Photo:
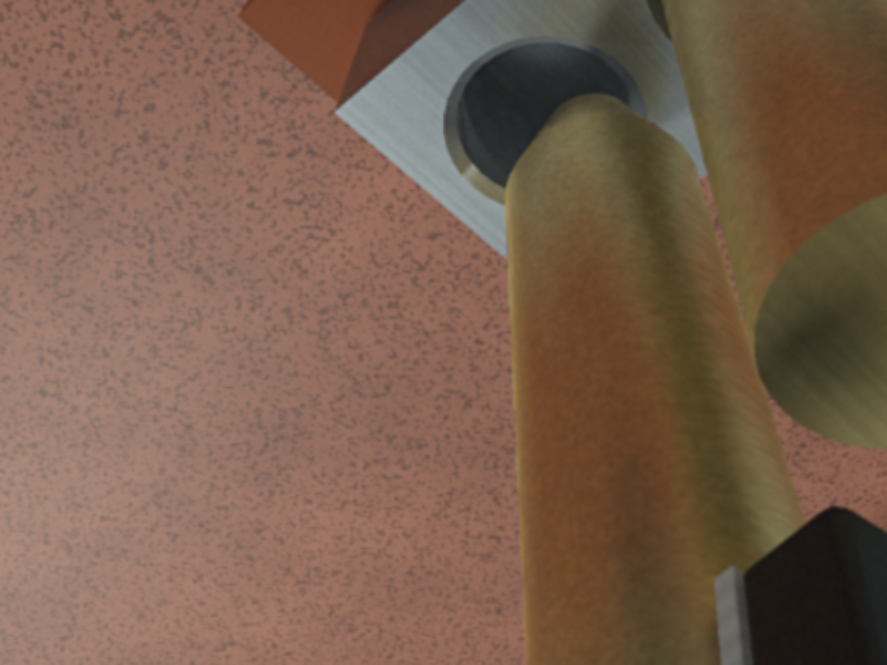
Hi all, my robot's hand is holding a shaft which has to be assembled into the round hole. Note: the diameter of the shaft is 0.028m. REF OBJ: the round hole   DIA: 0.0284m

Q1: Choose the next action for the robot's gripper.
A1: Tilt the shaft's rear end 3.1 degrees left and 4.1 degrees closer to the camera, pivoting on its tip. Move the shaft 7 mm left. Then slide it straight in.

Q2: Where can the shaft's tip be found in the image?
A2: (591, 132)

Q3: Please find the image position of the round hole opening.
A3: (546, 129)

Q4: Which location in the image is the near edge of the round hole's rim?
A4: (541, 47)

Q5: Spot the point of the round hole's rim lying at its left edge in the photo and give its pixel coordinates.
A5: (456, 133)

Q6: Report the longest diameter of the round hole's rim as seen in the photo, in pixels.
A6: 180

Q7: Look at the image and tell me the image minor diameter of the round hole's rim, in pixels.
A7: 155

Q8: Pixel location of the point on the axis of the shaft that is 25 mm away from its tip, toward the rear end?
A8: (609, 235)

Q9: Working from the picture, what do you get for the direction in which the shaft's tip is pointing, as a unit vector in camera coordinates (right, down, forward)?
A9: [-0.11, -0.58, 0.81]

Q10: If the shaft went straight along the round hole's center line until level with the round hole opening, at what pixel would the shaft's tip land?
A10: (590, 126)

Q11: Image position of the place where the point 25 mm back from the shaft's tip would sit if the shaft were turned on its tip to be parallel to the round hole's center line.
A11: (599, 226)
